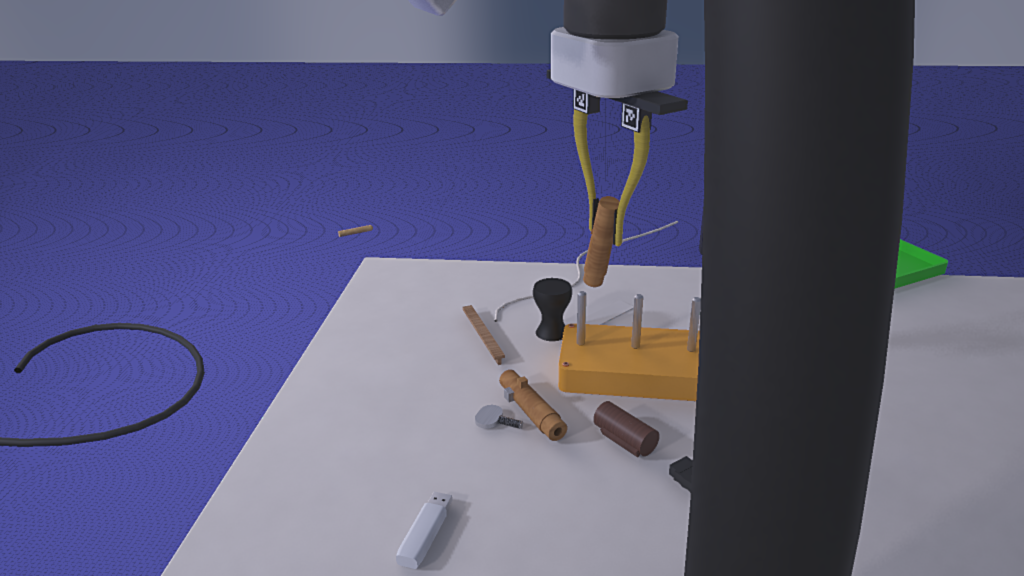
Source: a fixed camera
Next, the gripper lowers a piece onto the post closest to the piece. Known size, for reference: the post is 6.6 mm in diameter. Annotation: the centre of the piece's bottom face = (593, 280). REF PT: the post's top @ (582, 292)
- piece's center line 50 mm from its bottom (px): (604, 228)
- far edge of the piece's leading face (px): (593, 273)
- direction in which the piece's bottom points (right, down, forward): [-0.08, 0.71, 0.70]
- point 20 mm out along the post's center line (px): (582, 267)
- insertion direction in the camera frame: [0.02, 0.88, 0.47]
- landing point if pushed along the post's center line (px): (592, 289)
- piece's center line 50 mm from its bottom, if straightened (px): (595, 217)
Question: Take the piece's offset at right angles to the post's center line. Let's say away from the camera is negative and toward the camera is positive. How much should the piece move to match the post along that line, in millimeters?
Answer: +4.9 mm
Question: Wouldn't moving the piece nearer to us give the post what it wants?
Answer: Yes
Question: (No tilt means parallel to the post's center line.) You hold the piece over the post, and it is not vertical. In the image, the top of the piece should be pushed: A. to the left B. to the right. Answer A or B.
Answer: A
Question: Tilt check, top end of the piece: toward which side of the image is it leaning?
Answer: Right
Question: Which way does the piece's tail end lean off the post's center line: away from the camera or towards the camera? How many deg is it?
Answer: towards, 16°
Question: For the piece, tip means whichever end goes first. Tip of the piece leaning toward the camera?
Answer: No
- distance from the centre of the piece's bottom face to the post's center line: 9.2 mm
